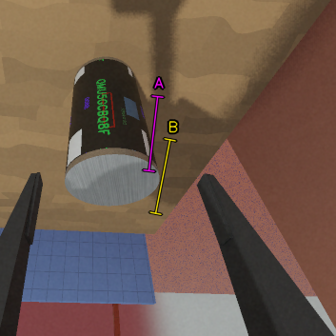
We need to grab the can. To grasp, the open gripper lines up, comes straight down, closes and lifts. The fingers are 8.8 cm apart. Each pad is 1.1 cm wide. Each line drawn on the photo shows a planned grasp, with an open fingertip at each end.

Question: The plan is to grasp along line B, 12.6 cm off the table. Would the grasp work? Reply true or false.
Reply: false
